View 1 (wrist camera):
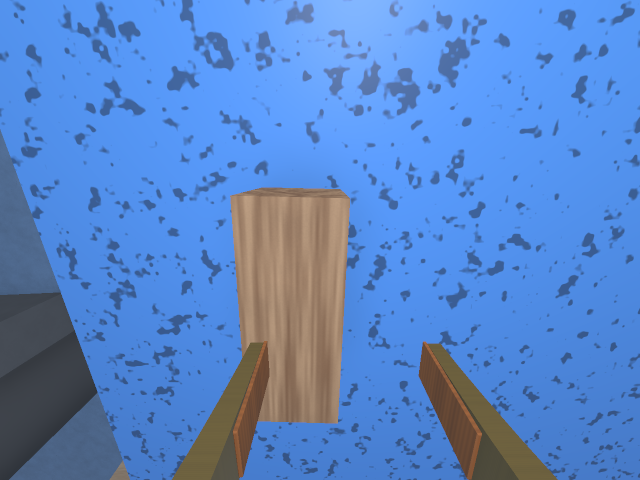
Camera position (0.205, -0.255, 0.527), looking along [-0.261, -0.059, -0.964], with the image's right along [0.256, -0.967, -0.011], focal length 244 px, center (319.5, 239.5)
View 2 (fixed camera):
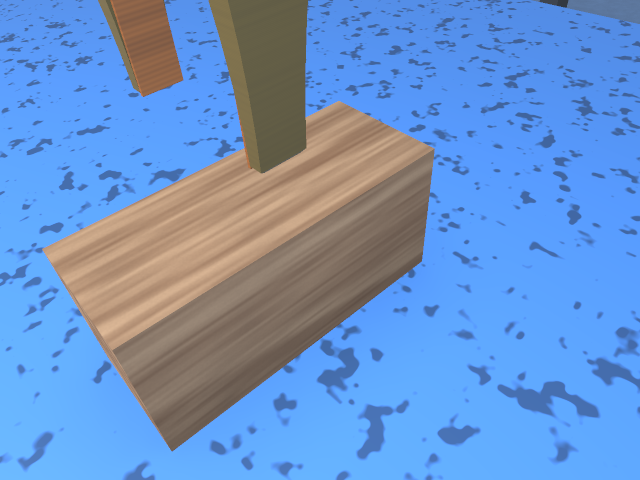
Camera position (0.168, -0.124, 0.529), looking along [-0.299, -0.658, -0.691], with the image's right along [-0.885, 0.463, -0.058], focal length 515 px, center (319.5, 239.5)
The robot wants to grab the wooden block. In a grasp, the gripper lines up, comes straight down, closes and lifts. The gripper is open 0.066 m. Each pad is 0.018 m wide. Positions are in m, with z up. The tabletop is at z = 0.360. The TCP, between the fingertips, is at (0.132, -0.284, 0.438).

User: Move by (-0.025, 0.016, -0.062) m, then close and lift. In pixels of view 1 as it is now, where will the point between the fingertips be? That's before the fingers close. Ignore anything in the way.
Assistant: (304, 317)

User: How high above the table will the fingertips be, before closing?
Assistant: 0.015 m

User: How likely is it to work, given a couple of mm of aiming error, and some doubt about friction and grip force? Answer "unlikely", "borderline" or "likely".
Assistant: likely

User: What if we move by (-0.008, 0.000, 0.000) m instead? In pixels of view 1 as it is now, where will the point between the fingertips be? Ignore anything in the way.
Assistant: (339, 372)

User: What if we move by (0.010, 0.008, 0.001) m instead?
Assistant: (333, 337)
